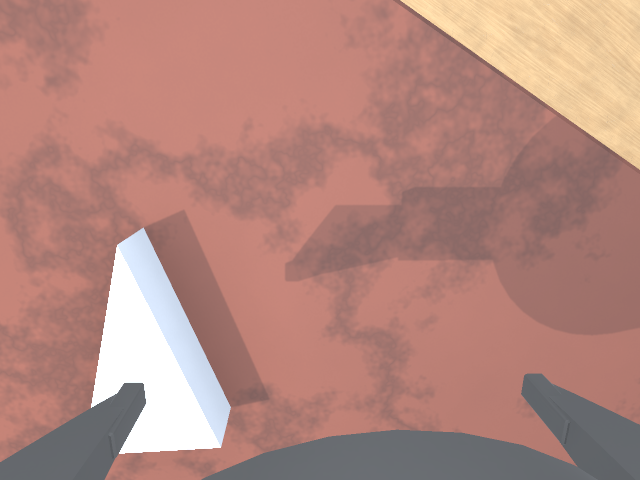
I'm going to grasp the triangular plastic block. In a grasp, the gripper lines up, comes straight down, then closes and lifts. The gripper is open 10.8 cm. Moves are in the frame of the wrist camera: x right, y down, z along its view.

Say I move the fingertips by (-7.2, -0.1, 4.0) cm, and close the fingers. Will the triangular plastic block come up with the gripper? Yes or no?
Yes

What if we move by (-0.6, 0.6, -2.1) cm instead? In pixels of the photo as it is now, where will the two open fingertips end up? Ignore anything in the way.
(82, 451) and (540, 437)

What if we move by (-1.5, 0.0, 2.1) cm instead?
(128, 369) and (449, 362)

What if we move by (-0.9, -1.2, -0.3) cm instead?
(109, 351) and (496, 344)

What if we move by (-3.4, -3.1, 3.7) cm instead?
(96, 270) and (384, 267)

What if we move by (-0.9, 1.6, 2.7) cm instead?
(152, 410) and (458, 402)

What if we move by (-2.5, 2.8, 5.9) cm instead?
(146, 407) and (398, 400)

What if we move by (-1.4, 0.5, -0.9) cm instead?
(77, 425) and (487, 414)
